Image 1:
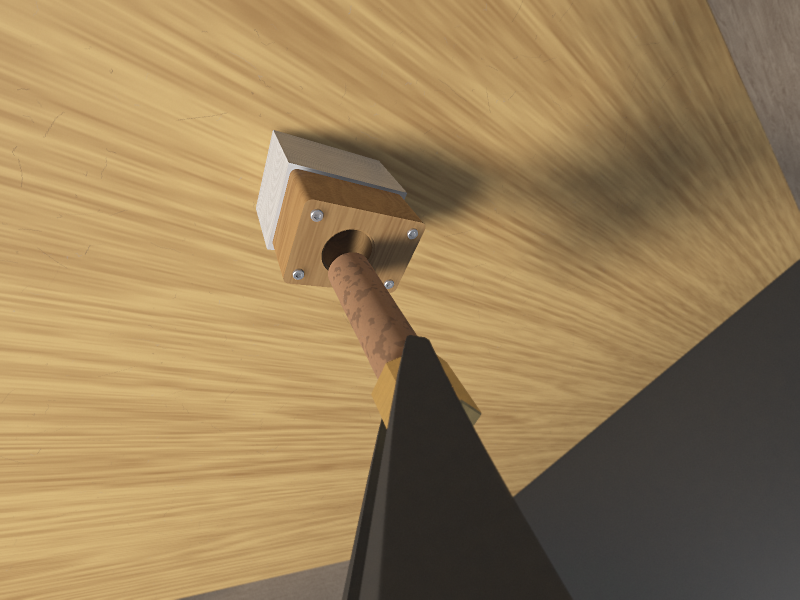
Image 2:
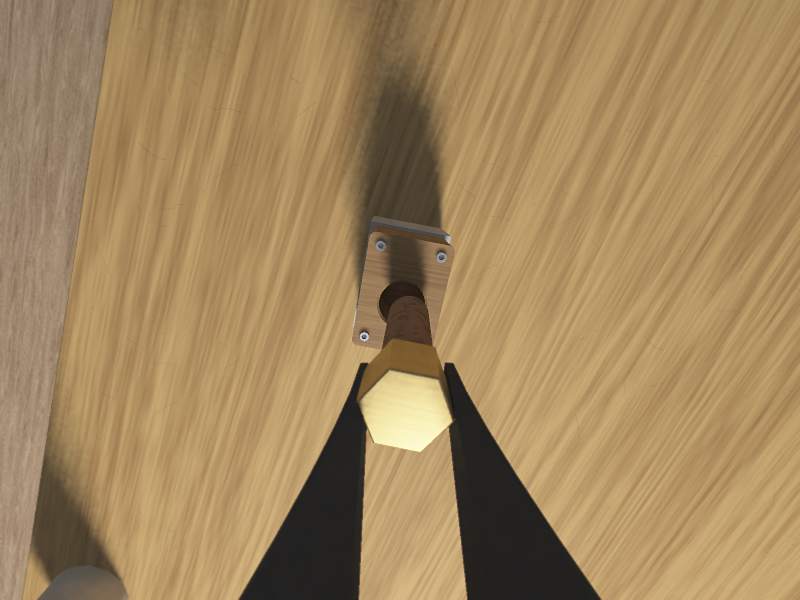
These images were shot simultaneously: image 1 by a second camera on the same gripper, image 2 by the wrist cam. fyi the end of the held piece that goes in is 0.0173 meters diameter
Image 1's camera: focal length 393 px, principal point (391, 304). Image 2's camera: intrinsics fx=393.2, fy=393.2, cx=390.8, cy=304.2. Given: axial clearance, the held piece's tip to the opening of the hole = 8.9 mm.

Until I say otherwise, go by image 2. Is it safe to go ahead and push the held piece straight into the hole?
No. Tilt the held piece's back end 3° right, pivoting on its leading end. Shift the held piece 2 mm left and 2 mm towards the camera. Then guide it straight in.
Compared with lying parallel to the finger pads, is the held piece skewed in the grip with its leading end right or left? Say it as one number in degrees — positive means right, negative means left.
+3
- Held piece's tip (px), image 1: (349, 271)
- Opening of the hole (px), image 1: (348, 253)
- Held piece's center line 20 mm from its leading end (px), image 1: (365, 300)
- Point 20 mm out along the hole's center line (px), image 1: (364, 282)
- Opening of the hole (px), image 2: (402, 304)
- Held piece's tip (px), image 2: (408, 315)
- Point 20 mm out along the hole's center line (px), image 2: (403, 318)
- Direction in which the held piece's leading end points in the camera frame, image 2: [0.05, -0.28, 0.96]
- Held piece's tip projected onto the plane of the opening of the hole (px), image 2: (407, 309)
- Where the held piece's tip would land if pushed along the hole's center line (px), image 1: (342, 258)
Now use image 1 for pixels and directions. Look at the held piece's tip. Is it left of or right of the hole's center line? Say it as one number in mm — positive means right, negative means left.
-3
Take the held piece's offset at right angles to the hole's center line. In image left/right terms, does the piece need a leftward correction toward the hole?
No
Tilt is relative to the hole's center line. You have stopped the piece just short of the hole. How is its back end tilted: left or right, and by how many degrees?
Right, 2°
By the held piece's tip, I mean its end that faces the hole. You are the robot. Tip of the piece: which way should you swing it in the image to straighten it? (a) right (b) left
a
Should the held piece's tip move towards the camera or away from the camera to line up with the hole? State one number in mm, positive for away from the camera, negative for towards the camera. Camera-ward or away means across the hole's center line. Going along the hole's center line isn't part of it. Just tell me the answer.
-1
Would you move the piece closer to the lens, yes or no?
Yes
